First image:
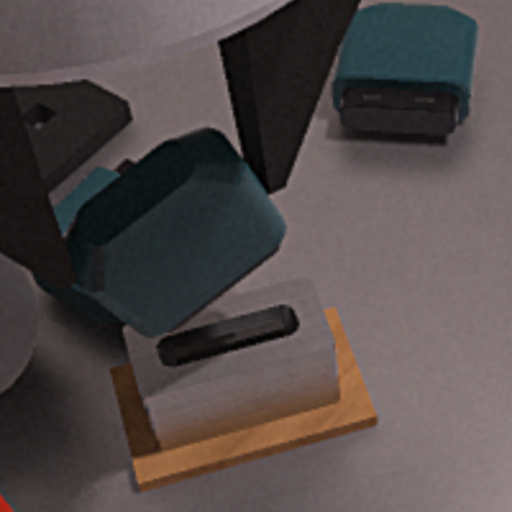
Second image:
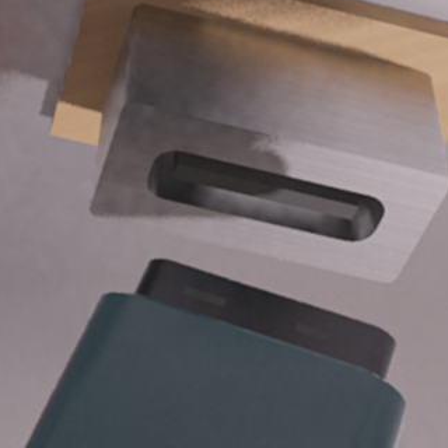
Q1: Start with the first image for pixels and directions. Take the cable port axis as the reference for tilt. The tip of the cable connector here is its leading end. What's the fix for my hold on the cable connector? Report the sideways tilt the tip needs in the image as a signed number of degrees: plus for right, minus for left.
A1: -15°

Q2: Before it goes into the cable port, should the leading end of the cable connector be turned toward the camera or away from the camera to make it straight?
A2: toward

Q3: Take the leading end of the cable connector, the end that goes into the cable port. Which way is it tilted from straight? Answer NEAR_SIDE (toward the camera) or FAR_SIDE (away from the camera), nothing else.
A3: FAR_SIDE

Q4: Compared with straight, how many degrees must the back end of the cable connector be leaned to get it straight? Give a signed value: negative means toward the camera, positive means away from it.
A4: +16°

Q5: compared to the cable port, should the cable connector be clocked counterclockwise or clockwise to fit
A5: clockwise
